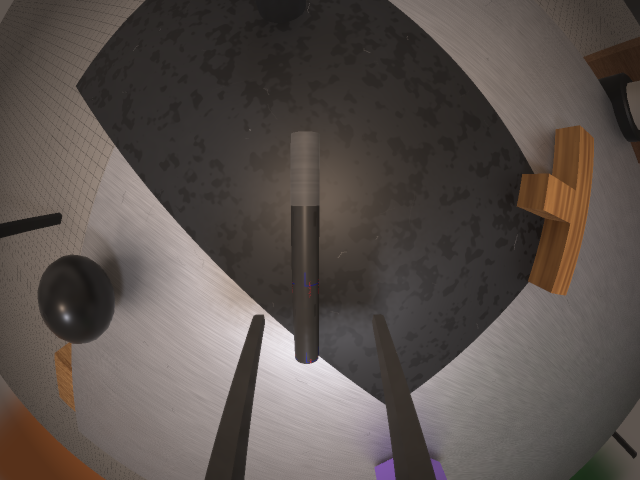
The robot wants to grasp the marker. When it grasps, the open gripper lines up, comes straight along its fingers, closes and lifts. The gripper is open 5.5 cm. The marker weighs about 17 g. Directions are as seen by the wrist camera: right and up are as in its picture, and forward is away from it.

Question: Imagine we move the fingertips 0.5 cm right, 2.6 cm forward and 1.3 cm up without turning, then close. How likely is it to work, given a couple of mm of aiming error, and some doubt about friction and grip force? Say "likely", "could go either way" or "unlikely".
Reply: likely

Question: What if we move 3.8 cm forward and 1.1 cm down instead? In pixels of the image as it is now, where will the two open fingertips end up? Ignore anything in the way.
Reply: (277, 317) and (360, 317)

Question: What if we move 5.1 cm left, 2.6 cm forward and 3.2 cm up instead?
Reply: (194, 251) and (278, 252)

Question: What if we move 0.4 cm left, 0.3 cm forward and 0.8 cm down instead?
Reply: (259, 329) and (363, 330)
